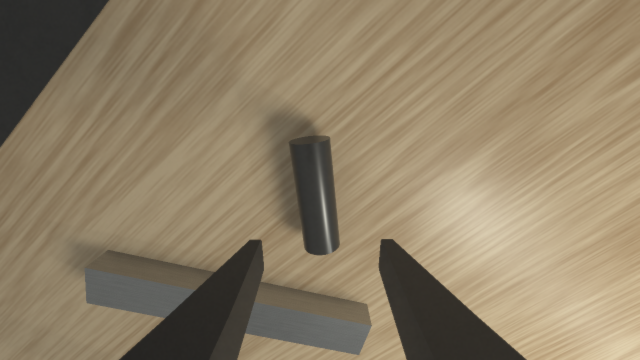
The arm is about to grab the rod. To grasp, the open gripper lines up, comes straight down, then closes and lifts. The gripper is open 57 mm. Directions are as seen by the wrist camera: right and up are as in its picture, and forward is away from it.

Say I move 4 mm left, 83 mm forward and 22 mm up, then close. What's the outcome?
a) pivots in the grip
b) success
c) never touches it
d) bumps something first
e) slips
b

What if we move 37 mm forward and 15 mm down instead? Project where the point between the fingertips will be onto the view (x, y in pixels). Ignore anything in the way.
(320, 261)

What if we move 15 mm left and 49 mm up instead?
(291, 152)
